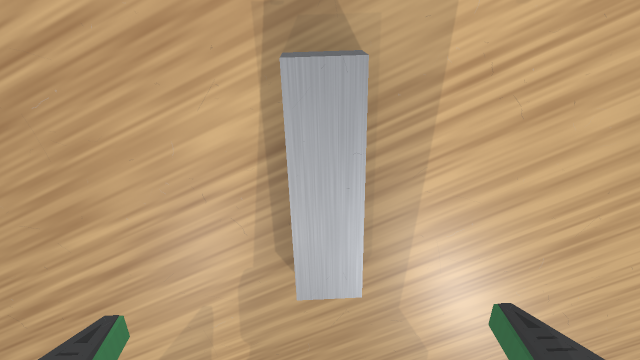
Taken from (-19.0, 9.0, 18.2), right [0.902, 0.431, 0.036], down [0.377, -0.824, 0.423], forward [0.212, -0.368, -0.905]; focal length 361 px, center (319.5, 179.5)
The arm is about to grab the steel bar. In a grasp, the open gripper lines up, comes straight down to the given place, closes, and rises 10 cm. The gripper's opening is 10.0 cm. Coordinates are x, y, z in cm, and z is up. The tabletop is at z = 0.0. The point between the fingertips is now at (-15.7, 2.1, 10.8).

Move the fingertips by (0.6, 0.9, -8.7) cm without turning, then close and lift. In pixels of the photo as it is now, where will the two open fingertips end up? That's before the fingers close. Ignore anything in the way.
(224, 174) and (429, 170)

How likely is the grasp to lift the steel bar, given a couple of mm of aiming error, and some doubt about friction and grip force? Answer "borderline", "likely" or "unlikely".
borderline
